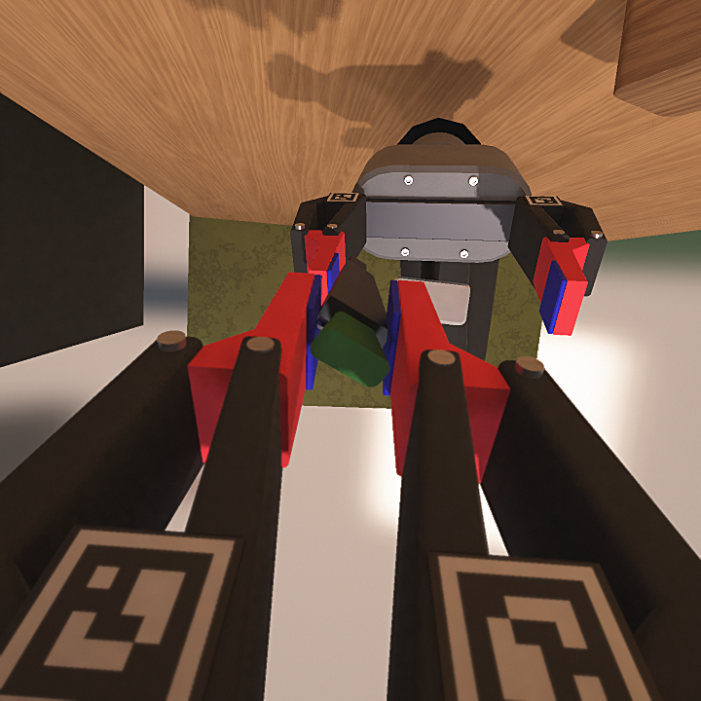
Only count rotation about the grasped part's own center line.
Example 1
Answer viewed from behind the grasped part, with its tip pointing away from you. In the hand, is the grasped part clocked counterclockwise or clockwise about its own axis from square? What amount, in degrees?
Clockwise, 29°

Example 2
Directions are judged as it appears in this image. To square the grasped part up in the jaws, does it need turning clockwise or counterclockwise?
Counterclockwise

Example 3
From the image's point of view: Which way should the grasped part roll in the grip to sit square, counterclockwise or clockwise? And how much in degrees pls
Counterclockwise, 29°

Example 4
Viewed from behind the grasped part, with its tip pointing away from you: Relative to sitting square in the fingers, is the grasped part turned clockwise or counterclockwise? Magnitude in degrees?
Clockwise, 29°
